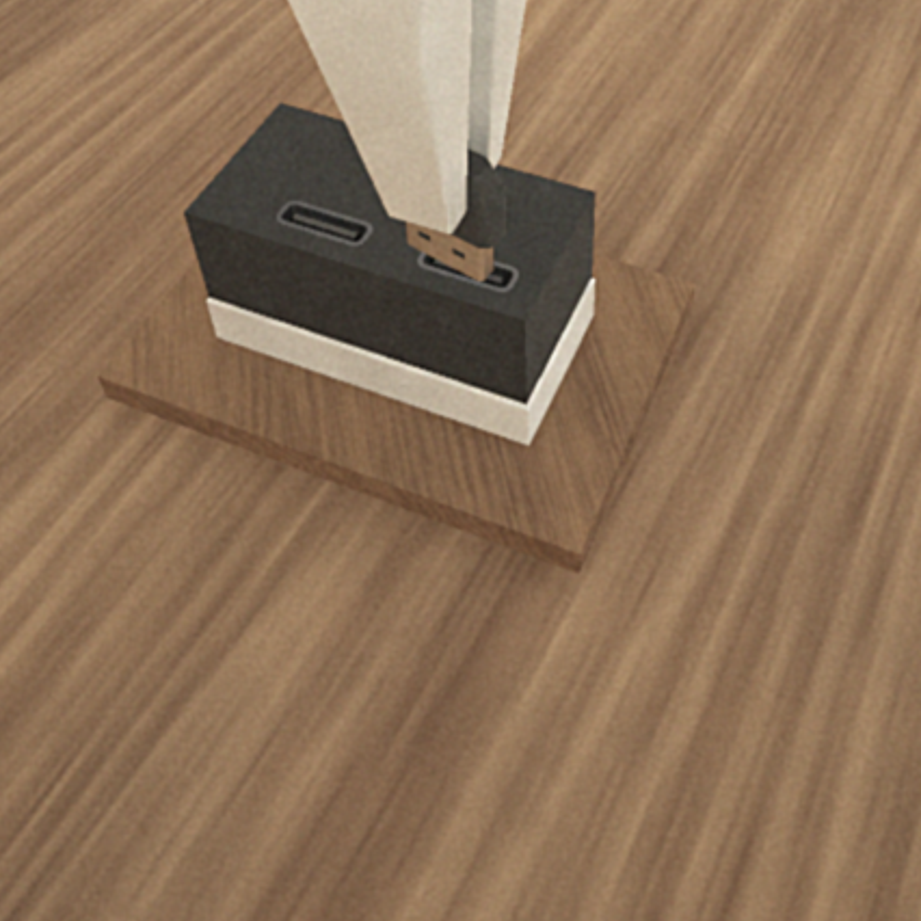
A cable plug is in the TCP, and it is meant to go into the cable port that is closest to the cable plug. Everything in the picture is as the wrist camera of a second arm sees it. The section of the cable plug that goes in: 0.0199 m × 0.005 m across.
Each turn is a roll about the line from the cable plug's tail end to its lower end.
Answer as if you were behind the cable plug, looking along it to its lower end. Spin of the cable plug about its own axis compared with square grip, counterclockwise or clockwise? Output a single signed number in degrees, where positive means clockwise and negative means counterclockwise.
+11
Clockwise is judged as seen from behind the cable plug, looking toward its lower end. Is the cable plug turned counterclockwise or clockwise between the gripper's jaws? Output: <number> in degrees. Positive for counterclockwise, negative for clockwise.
-11
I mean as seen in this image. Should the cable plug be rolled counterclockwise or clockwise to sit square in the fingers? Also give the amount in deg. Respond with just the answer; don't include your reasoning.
Counterclockwise, 11°
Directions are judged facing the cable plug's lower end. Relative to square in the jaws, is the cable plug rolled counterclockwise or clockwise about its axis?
Counterclockwise
